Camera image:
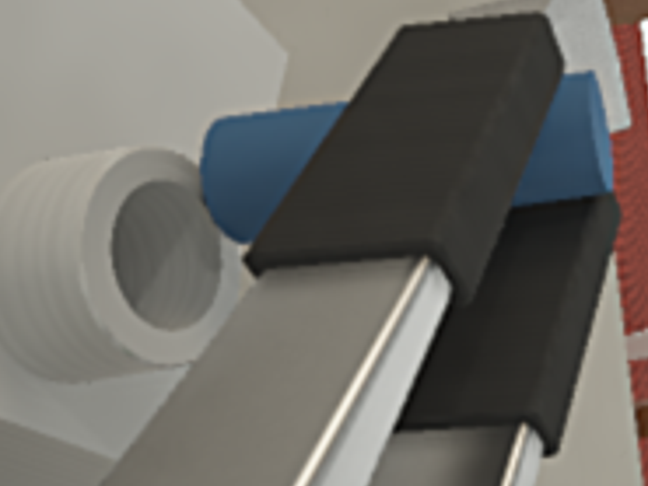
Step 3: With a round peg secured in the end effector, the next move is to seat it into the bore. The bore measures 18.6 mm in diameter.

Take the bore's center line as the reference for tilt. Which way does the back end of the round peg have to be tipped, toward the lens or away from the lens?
Toward the lens
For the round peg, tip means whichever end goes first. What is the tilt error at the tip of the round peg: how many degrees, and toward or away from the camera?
6° toward the camera
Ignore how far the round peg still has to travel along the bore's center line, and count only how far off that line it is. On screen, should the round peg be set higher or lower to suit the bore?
lower
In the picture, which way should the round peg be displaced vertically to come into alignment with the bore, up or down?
Down
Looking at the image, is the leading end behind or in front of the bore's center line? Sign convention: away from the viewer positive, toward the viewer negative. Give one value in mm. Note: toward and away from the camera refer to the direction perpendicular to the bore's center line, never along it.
10.4
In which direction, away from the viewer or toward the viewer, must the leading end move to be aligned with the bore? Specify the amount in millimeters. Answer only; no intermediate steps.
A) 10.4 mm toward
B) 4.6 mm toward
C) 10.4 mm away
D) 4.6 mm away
A
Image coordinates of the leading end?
[237, 180]
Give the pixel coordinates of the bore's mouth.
[170, 254]
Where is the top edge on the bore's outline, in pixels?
[156, 179]
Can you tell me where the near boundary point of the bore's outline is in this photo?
[112, 267]
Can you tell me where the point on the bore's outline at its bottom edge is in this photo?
[184, 329]
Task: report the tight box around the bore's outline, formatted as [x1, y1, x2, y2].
[110, 180, 221, 331]
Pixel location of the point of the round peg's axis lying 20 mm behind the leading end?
[395, 159]
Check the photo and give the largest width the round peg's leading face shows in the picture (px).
130
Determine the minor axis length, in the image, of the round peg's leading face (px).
67
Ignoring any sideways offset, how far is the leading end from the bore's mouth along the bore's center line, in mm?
3.0 mm
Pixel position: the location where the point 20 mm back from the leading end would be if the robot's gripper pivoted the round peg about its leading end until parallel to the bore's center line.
[388, 156]
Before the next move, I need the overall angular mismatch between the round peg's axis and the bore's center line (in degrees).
6
